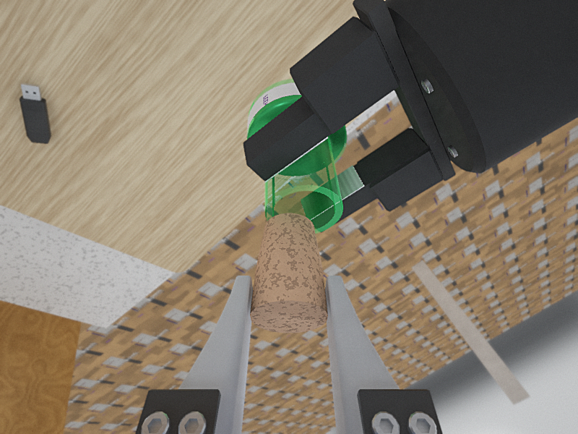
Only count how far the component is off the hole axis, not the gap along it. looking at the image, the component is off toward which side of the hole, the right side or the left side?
the left side
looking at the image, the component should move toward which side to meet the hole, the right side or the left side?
the right side
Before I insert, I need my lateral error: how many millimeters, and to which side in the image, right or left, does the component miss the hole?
6.6 mm, left
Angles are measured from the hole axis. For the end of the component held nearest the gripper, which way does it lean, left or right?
left
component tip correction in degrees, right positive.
-3
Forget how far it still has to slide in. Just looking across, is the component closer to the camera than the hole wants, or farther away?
farther away
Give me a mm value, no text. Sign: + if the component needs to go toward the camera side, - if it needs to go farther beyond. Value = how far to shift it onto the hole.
6.2
